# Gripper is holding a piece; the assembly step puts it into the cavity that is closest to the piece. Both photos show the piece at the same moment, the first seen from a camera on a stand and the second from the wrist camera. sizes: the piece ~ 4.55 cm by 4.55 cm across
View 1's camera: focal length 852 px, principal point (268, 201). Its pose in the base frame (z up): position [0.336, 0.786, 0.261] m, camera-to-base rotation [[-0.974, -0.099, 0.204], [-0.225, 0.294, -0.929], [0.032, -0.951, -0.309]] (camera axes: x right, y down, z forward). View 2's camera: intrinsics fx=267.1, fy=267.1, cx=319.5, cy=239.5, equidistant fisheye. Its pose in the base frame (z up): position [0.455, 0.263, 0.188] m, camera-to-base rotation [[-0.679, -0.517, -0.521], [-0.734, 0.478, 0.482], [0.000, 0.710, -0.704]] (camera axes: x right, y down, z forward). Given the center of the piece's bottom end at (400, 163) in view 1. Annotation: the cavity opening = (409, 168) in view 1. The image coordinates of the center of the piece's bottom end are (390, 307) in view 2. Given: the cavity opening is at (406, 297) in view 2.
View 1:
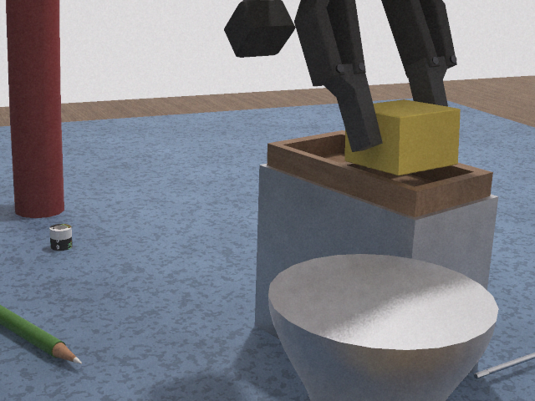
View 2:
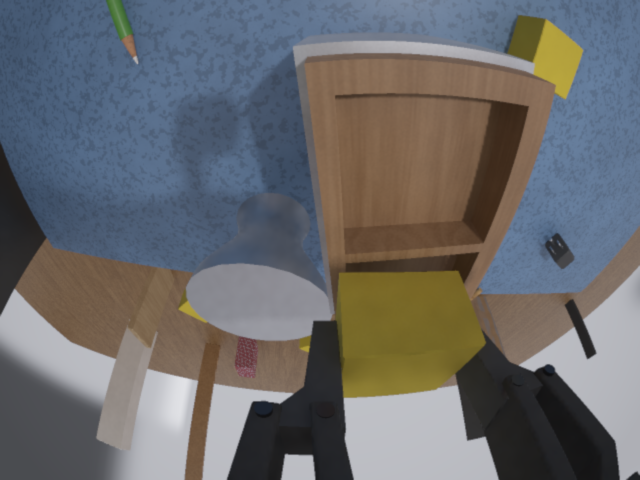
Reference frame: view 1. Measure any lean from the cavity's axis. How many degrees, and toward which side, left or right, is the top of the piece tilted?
3 degrees, left

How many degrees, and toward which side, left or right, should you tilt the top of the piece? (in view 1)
3 degrees, right

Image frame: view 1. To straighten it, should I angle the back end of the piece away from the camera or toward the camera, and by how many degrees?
Toward the camera, 2 degrees

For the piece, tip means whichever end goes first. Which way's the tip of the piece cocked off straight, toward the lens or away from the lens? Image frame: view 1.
Toward

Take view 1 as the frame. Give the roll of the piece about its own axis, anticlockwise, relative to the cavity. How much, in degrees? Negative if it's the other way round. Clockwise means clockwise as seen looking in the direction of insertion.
-6

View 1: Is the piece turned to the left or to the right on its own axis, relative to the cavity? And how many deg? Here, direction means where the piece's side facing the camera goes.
6° left

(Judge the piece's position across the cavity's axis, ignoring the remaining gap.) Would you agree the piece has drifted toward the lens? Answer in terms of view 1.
Yes

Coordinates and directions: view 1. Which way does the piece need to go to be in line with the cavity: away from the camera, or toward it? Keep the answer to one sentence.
It needs to go away from the camera.
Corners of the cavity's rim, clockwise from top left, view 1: (346, 164), (405, 152), (474, 171), (414, 186)
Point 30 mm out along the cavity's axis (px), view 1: (414, 118)
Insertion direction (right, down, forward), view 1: [-0.03, 0.95, 0.31]
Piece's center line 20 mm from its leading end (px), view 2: (397, 349)
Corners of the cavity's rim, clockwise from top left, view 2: (345, 263), (479, 251), (445, 318), (347, 328)
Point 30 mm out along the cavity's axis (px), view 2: (419, 362)
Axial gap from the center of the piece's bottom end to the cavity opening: 4.4 mm
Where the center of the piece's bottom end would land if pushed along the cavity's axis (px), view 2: (388, 298)
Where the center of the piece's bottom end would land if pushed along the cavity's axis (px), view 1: (400, 170)

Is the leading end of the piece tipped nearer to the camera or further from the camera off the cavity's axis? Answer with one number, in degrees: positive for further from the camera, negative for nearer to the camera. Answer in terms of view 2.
4

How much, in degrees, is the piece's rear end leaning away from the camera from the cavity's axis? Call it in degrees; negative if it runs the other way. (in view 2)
-4

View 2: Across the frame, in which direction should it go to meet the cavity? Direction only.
right

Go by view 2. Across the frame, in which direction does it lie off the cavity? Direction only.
left
